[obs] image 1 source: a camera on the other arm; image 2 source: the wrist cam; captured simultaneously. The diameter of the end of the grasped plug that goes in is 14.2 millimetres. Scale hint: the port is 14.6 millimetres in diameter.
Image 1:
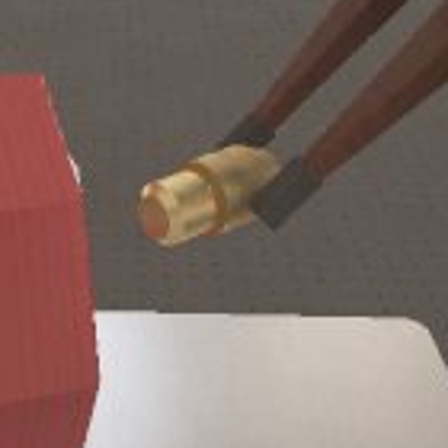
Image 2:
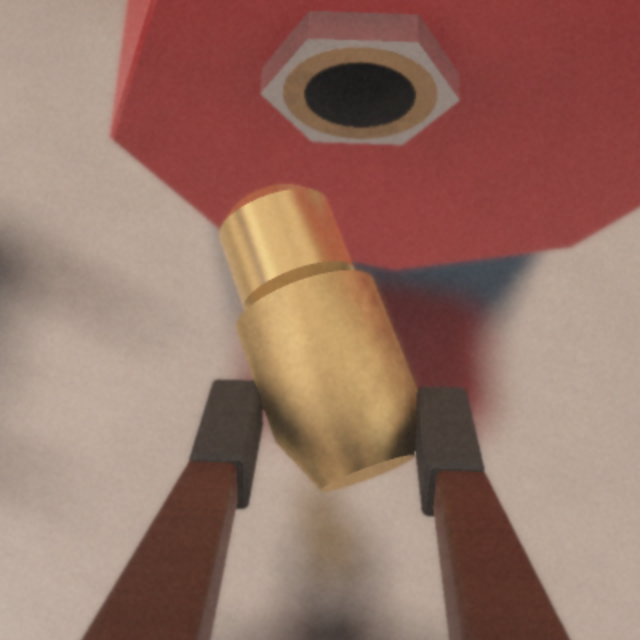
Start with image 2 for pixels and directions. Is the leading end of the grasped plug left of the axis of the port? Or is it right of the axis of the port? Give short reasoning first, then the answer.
Tip at [268, 206], port at [359, 96]
Gap along the axis ≈ 16.0 mm
Pushed straight in, it lands at [275, 95]
Its miss has a component of 84.3 px left
Scale that way ≈ 7.69 px/mm
Offset = 84.3 / 7.69 = 11.0 mm
Final answer: left
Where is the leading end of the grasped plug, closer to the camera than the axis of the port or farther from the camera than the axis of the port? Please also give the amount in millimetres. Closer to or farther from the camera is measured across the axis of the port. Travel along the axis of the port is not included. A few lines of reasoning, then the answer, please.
Image 2: tip at [268, 206], port at [359, 96]
Image 1: tip at [153, 217], port at [69, 201]
Let g be the gap along the axis, d the offset away from image 2's camera, and s the offset to the right in image 2
s ≈ -11.0 mm
In image 2 it looks 13.3 mm out along the axis: 0.83 g + 0.56 d + 0.03 s = 13.3
In image 1 it looks 5.8 mm across the axis (down is positive): 0.88 d - 0.47 s = 5.8
Solving: g = 15.9 mm, d = 0.7 mm
Final answer: 0.7 mm farther
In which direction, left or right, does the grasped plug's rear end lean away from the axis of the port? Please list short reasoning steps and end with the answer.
Tip at [268, 206]
30 mm back along its center line: [351, 429]
If it were straight, that would be at [252, 443]
The difference has a component of 97.7 px right
At about 8.73 px/mm, that's 97.7 / 8.73 = 11.2 mm
Its rear end leans asin(11.2 / 30) = 22° that way, so its tip points left
Final answer: right
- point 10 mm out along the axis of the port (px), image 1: [112, 195]
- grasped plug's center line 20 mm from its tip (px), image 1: [218, 191]
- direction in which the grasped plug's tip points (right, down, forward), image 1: [-0.77, 0.19, -0.61]
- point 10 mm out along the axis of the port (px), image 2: [357, 165]
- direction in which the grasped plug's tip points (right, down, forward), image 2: [-0.34, -0.90, 0.26]
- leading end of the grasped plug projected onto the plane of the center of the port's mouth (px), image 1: [83, 227]
